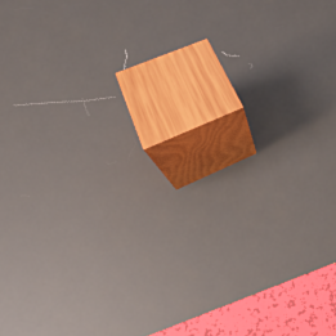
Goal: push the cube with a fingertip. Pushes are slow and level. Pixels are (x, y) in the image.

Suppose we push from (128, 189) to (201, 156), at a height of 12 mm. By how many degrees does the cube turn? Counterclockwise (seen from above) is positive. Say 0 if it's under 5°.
46
